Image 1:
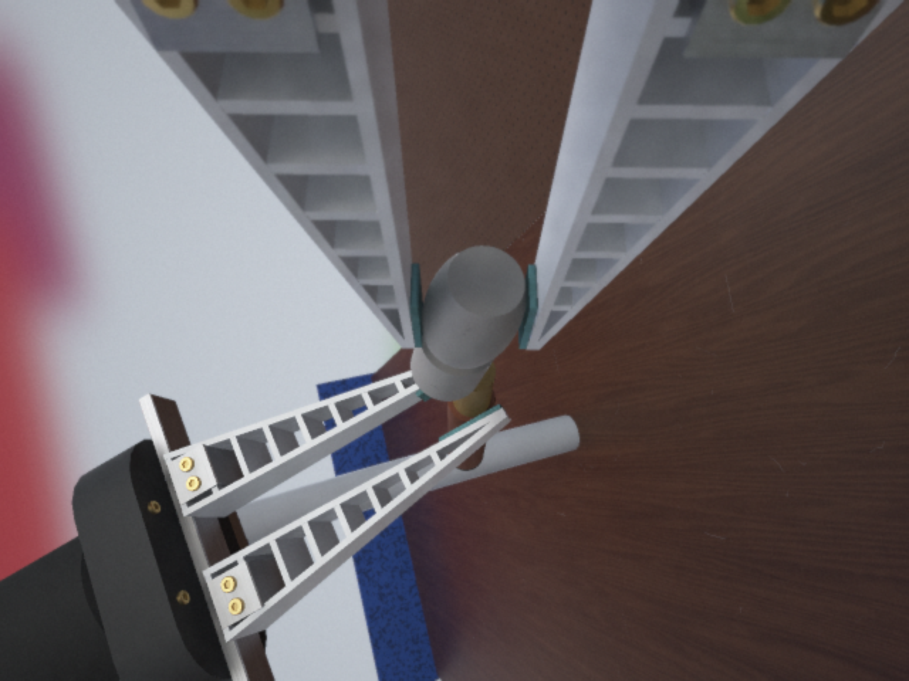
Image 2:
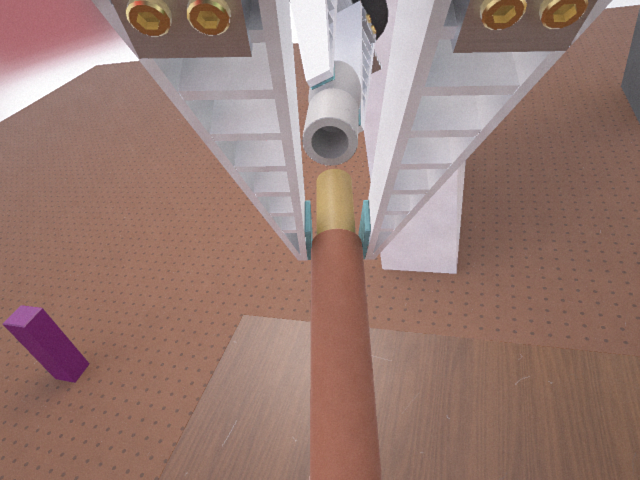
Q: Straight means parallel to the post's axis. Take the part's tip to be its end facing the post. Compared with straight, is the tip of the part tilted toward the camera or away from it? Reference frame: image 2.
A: The tip is tilted 8° toward the camera.
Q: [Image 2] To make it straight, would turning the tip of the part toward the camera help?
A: No
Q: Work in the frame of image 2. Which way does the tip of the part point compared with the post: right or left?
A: Left
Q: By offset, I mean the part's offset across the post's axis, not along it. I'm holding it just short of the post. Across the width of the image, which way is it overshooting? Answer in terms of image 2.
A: To the left.
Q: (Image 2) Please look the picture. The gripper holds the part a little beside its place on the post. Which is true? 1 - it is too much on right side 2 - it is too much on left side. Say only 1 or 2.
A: 2
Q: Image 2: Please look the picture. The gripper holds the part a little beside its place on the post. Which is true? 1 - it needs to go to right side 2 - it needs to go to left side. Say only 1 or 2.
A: 1
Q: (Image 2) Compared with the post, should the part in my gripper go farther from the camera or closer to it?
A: It should go farther from the camera.
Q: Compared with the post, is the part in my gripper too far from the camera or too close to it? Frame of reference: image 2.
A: It's too close to the camera.
